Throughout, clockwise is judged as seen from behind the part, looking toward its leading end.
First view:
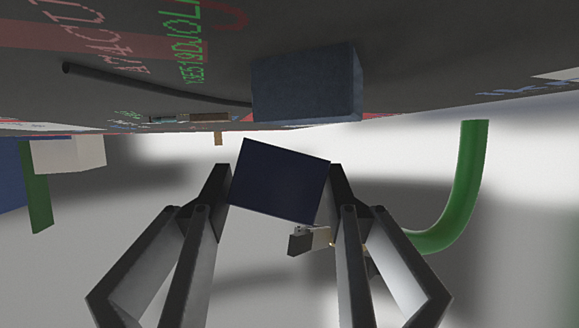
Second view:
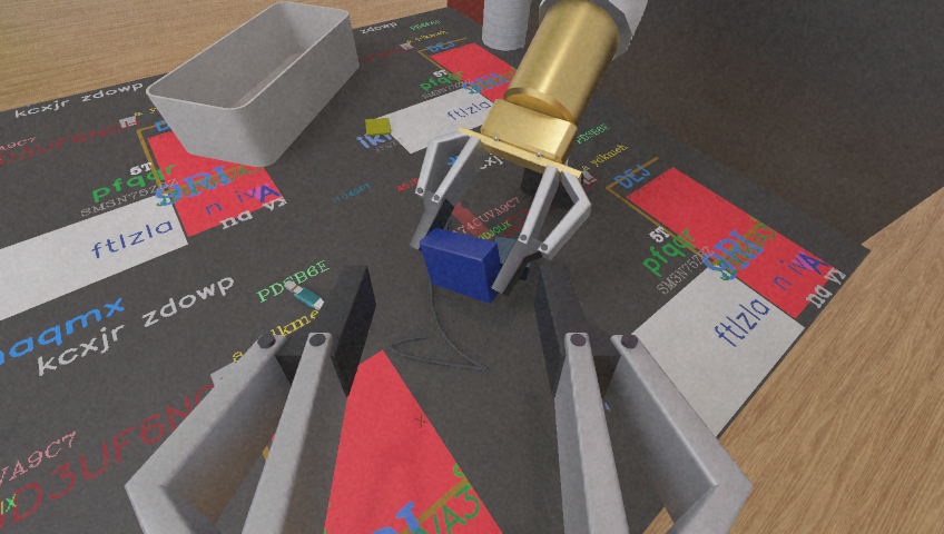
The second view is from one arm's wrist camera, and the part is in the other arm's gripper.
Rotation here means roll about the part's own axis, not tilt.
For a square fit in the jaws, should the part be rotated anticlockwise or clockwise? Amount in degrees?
anticlockwise, 15°
